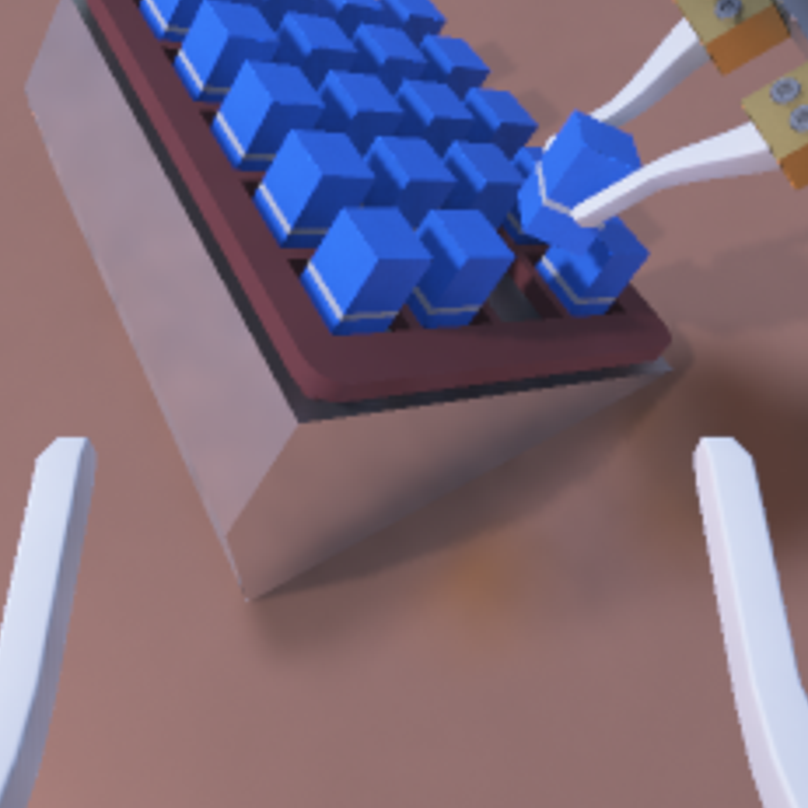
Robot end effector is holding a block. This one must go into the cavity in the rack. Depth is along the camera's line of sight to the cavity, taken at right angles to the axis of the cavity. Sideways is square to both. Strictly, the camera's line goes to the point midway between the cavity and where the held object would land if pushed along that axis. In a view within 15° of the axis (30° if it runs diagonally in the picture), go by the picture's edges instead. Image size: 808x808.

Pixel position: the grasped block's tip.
(548, 224)
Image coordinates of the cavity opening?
(509, 286)
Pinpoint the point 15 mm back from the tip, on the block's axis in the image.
(584, 175)
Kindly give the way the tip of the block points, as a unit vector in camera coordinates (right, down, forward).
[-0.45, 0.76, 0.46]
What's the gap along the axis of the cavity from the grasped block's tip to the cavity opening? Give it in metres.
0.0211 m
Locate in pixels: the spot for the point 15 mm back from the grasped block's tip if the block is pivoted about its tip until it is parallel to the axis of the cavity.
(584, 174)
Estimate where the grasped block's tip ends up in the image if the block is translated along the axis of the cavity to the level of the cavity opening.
(501, 291)
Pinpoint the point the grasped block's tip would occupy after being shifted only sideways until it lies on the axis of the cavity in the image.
(556, 220)
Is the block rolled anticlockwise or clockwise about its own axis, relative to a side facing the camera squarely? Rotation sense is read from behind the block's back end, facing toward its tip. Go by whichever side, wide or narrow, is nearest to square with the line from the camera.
Anticlockwise
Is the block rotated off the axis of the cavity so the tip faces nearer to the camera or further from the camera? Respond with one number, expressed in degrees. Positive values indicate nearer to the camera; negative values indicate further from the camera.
-2
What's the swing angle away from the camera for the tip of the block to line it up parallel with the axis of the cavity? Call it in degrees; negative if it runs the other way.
-2
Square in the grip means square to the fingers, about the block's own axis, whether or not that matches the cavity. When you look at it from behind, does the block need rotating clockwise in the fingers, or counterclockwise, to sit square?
counterclockwise
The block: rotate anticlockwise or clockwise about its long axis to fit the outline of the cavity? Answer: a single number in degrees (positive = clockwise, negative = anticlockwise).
-33
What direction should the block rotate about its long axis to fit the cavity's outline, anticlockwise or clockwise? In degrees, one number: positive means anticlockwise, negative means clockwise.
33
